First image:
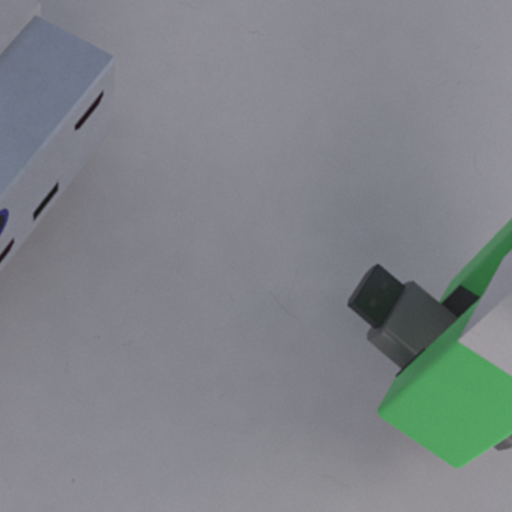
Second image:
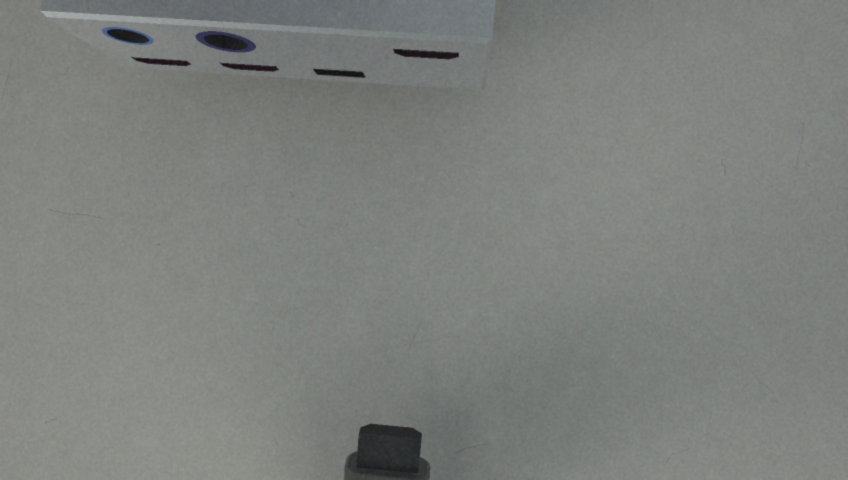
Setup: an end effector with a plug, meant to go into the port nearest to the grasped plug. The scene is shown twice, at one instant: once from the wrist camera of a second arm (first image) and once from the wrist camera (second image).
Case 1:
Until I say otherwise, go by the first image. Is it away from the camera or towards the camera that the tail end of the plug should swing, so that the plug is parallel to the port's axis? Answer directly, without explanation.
towards
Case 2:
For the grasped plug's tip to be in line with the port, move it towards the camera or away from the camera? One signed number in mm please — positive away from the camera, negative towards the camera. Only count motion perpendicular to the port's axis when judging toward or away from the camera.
-6.1
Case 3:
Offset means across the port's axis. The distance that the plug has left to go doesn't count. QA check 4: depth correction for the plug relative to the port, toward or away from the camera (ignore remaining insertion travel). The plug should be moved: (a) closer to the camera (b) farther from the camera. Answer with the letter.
a
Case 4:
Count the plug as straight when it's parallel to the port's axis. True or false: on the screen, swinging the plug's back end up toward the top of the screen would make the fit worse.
False
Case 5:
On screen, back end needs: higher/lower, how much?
Higher, 11.7°
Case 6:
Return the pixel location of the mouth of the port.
(89, 112)
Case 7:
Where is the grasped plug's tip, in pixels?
(360, 284)
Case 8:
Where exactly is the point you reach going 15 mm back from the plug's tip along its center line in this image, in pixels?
(407, 324)
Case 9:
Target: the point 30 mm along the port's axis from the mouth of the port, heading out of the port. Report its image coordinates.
(182, 163)
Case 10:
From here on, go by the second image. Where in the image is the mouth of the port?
(426, 54)
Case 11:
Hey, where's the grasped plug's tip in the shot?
(391, 430)
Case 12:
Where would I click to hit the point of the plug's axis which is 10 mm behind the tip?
(387, 468)
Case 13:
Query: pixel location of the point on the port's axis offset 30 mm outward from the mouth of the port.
(415, 189)
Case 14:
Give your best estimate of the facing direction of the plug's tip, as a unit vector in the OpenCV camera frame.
[0.09, -0.95, -0.30]
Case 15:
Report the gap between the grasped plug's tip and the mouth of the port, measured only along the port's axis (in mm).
83.6 mm
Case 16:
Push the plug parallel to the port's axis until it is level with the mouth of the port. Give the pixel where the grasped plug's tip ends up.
(420, 65)
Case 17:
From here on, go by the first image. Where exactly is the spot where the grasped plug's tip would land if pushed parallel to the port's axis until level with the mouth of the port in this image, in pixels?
(86, 131)
